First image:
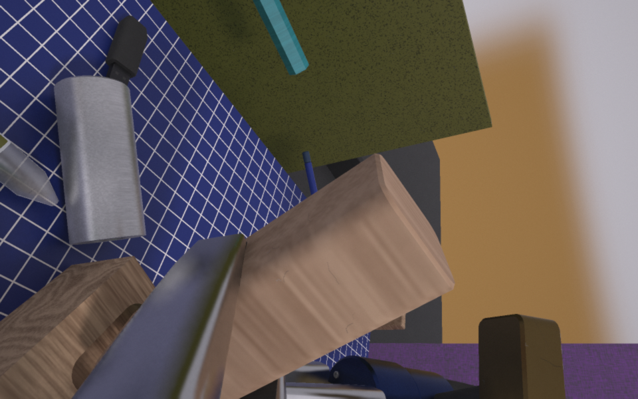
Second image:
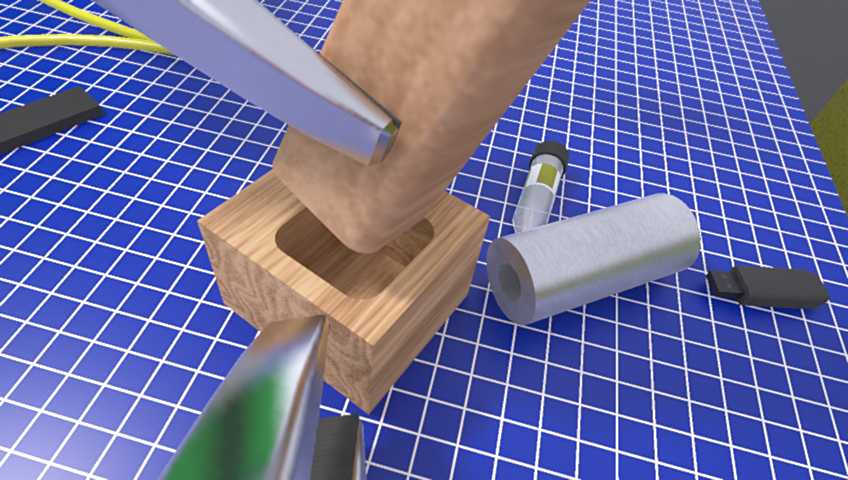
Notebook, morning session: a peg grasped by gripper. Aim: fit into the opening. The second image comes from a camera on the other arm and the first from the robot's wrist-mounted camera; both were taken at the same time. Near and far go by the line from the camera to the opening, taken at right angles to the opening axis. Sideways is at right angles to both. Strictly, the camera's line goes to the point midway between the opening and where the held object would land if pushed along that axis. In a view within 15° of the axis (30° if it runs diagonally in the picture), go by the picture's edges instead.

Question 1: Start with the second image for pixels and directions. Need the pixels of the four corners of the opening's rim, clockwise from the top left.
[263, 239], [349, 173], [443, 228], [365, 308]
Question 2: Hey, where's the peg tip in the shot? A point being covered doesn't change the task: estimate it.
[353, 190]
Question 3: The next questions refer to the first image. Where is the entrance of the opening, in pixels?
[131, 365]
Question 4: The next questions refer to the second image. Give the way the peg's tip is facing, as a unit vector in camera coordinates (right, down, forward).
[-0.48, 0.60, 0.64]
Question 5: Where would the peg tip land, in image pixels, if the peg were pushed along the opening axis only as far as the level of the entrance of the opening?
[353, 226]
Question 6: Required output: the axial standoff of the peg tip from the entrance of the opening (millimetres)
16.9 mm
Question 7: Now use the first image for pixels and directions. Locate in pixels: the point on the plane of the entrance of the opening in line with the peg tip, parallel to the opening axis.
[124, 368]
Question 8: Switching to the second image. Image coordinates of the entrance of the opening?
[356, 233]
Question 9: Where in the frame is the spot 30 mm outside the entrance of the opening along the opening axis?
[357, 166]
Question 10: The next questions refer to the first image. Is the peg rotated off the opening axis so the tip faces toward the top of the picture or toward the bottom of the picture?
Down
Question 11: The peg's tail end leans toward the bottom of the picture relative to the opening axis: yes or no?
No
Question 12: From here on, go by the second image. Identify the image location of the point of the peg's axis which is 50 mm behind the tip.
[432, 59]
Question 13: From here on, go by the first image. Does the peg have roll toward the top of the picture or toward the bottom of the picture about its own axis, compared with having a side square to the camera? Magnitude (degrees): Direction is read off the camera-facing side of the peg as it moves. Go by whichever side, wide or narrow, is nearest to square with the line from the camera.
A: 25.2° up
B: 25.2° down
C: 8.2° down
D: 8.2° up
B
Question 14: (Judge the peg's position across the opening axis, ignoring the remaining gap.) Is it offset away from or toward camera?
Toward
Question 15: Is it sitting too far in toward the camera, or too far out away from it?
Too far in toward the camera
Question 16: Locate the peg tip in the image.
[151, 369]
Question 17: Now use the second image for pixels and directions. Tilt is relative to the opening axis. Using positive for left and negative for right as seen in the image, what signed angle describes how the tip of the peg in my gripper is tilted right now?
23.3°
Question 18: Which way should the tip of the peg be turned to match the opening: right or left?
Right
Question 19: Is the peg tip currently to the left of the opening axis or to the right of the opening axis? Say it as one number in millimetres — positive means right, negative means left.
-1.1
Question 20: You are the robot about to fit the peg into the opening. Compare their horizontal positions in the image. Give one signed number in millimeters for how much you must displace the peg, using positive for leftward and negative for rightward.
-1.1 mm
